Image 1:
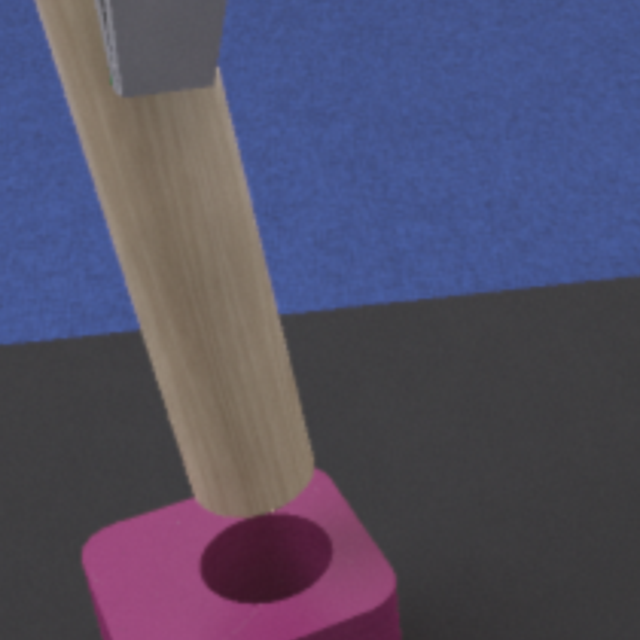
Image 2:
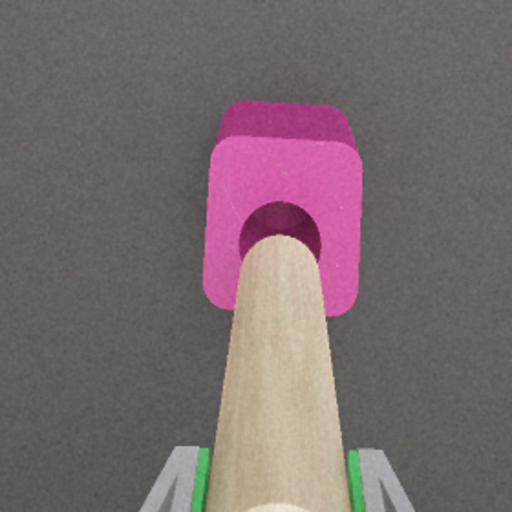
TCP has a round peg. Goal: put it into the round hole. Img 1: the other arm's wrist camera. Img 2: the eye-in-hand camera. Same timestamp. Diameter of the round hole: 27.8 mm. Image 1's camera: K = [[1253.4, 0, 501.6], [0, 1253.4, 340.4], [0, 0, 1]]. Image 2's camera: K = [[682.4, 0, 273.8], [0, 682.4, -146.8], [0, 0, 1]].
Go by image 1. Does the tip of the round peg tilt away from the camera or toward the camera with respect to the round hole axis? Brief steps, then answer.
Tip at x=256, y=482
50 mm back along its center line: x=197, y=273
If it were straight, that would be at x=221, y=265
The difference has a component of 3.5 px toward the camera
At about 2.66 px/mm, that's 3.5 / 2.66 = 1.3 mm
Its tail end leans asin(1.3 / 50) = 1° that way, so its tip points away from the camera
So: Away

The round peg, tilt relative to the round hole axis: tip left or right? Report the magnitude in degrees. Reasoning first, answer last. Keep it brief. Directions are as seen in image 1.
Tip at x=256, y=482
50 mm back along its center line: x=197, y=273
If it were straight, that would be at x=221, y=265
The difference has a component of 25.2 px left
At about 5.71 px/mm, that's 25.2 / 5.71 = 4.4 mm
Its tail end leans asin(4.4 / 50) = 5° that way, so its tip points right
So: 5 deg right

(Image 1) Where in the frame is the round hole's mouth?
x=266, y=556

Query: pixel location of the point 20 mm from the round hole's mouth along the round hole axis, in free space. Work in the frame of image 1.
x=254, y=482

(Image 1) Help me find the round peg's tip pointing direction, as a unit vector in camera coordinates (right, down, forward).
[0.10, 0.81, 0.58]

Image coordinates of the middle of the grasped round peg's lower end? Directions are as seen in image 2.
x=279, y=276

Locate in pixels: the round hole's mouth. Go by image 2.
x=280, y=244

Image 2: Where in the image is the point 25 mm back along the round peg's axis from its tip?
x=279, y=314

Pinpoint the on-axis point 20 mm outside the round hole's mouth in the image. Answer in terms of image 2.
x=279, y=275

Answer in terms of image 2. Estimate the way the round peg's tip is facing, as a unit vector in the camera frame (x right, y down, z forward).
[0.01, 0.19, 0.98]

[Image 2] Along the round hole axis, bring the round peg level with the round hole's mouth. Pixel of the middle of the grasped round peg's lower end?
x=279, y=245

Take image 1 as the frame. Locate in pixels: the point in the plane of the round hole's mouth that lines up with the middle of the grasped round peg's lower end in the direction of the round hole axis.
x=267, y=556
